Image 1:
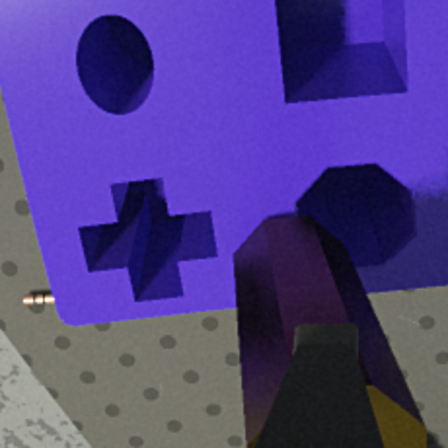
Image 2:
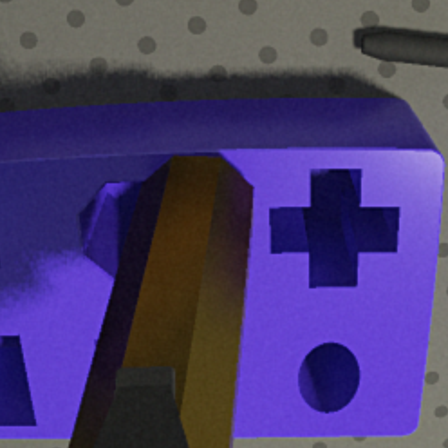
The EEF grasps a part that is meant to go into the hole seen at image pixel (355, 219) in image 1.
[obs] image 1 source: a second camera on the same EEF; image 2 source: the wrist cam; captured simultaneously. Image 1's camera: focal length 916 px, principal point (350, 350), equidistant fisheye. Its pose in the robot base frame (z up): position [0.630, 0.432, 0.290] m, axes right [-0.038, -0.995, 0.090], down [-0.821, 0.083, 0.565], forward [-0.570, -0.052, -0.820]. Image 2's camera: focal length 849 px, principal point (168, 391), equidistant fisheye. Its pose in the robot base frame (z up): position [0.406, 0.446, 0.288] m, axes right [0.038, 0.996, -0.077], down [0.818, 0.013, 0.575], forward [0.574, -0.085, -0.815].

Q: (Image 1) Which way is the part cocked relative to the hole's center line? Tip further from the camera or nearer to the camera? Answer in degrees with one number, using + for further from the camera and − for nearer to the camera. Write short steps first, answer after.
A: Tip at (290, 270)
30 mm back along its center line: (299, 308)
If it were straight, that would be at (294, 327)
The difference has a component of 17.0 px nearer to the camera
At about 3.27 px/mm, that's 17.0 / 3.27 = 5.2 mm
Its rear end leans asin(5.2 / 30) = 10° that way, so its tip points further from the camera
Answer: 10
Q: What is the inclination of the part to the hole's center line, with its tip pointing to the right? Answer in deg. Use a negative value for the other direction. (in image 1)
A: -4
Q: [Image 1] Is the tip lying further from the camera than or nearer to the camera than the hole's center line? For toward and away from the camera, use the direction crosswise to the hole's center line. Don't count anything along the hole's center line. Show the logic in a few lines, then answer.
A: Image 1: tip at (290, 270), hole at (355, 219)
Image 2: tip at (198, 204), hole at (134, 234)
Let g be the gap along the axis, d the offset away from image 1's camera, and s the offset to the right in image 1
s ≈ -20.6 mm
In image 1 it looks 10.6 mm out along the axis: 0.45 g + 0.89 d + 0.08 s = 10.6
In image 2 it looks -13.1 mm out along the axis: 0.43 g - 0.84 d + 0.32 s = -13.1
Solving: g = 5.9 mm, d = 10.8 mm
Answer: Further
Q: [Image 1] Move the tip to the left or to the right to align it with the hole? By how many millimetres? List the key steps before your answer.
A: Tip at (290, 270), hole at (355, 219)
Gap along the axis ≈ 5.8 mm
Pushed straight in, it lands at (289, 261)
Its miss has a component of 71.3 px to the left
Scale that way ≈ 3.46 px/mm
Offset = 71.3 / 3.46 = 20.6 mm
Answer: Right, 20.6 mm
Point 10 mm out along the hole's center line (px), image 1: (359, 234)
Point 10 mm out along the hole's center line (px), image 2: (130, 248)
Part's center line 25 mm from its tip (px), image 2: (189, 255)
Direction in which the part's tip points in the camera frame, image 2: [0.13, -0.71, 0.69]
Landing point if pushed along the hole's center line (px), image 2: (199, 196)
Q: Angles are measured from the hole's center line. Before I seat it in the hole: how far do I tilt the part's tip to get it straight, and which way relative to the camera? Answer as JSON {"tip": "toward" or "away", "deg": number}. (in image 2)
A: {"tip": "away", "deg": 11}
